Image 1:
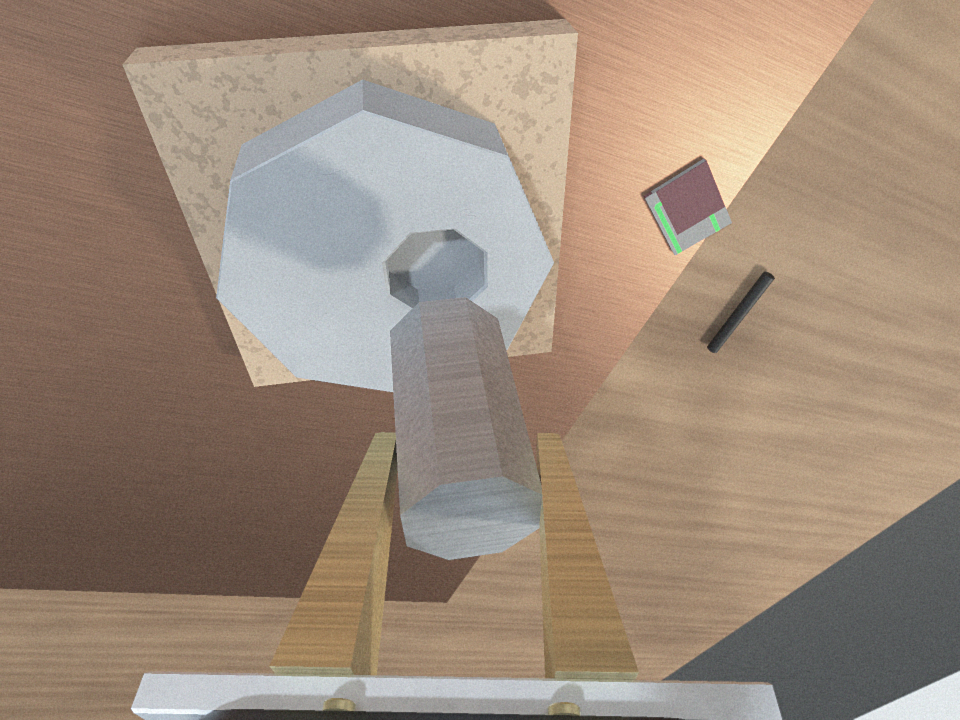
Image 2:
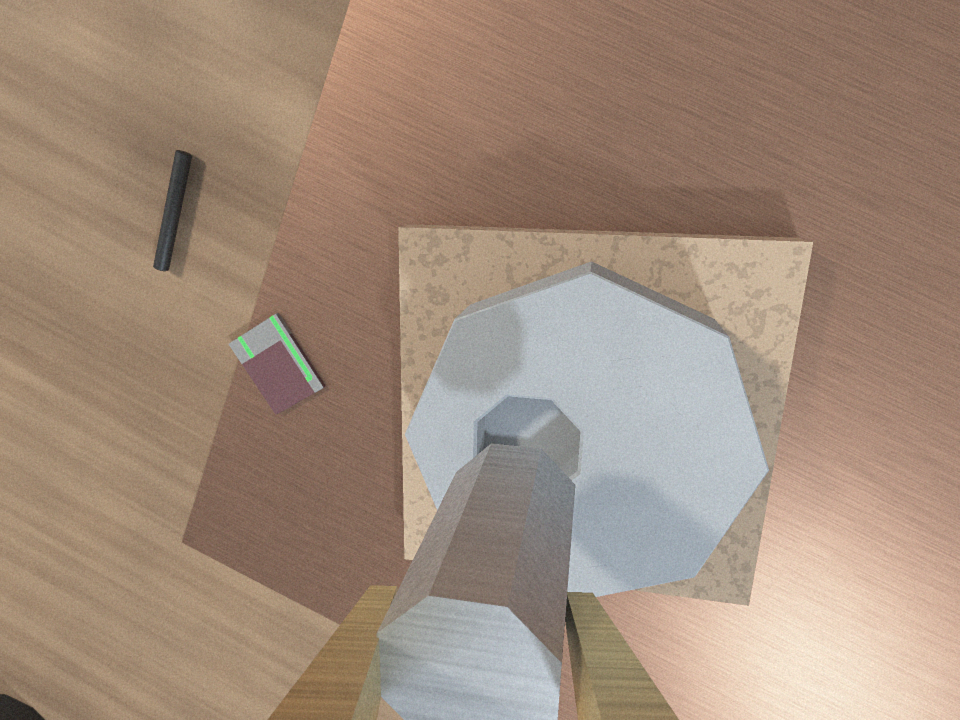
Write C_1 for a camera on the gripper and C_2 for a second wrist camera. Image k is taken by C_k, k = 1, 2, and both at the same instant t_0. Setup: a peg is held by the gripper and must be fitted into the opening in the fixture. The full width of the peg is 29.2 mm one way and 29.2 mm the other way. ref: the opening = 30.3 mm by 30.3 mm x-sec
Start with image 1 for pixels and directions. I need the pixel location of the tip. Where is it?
(445, 341)

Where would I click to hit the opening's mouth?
(436, 275)

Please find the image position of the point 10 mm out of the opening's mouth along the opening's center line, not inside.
(439, 294)

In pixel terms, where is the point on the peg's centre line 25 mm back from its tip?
(456, 408)

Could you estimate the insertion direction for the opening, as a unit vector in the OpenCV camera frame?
[-0.15, -0.68, 0.71]

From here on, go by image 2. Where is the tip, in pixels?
(513, 500)

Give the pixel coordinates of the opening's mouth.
(526, 447)

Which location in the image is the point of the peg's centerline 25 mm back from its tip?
(497, 560)

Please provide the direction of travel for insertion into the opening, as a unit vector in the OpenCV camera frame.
[0.19, -0.28, 0.94]

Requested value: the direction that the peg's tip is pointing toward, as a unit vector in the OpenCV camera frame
[0.19, -0.28, 0.94]

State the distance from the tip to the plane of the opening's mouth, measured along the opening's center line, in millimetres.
31.1

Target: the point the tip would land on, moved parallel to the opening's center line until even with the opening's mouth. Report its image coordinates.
(528, 447)

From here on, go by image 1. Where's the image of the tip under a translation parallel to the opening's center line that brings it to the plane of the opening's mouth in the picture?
(435, 275)

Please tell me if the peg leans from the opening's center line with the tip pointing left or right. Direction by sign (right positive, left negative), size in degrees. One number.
0
